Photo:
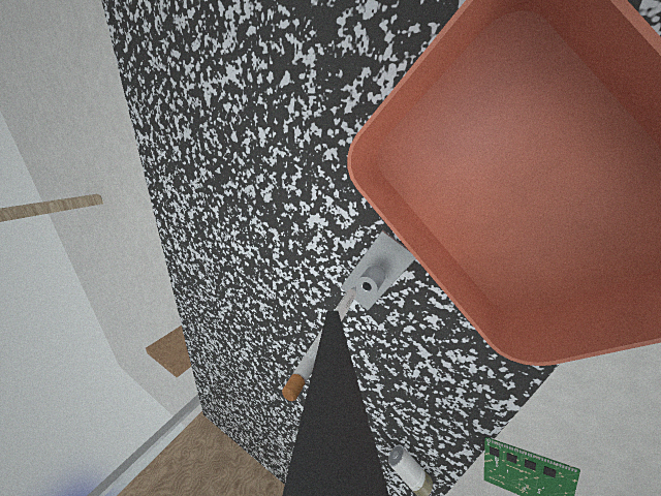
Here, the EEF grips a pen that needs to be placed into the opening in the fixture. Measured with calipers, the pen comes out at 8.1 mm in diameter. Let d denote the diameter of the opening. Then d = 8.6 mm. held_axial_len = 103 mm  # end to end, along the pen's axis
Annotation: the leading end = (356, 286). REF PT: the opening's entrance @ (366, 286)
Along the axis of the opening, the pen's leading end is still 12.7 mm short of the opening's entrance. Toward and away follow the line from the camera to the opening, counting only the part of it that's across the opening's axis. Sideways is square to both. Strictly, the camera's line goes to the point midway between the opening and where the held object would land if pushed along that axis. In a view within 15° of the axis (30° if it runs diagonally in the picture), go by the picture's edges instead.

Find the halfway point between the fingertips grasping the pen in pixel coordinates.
(332, 321)

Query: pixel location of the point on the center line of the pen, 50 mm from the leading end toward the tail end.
(332, 324)

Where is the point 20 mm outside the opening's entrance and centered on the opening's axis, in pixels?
(357, 299)

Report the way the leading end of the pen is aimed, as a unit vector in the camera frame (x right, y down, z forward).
[0.40, -0.39, 0.83]

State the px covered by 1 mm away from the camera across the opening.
0.9

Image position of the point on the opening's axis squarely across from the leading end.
(361, 294)

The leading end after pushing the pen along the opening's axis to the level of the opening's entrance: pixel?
(362, 278)

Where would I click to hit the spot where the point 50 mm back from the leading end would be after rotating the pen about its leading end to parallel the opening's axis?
(326, 322)

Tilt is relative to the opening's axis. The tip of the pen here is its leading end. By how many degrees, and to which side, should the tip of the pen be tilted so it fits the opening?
4.5° to the right

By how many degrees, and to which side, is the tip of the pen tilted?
4.5° to the left

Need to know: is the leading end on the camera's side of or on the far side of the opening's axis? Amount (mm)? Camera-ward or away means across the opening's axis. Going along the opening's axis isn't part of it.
camera's side, 3.8 mm

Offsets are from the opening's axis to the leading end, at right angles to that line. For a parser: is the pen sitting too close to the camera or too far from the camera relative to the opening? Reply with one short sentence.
It is too close to the camera.

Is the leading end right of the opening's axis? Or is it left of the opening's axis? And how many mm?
left, 7.3 mm
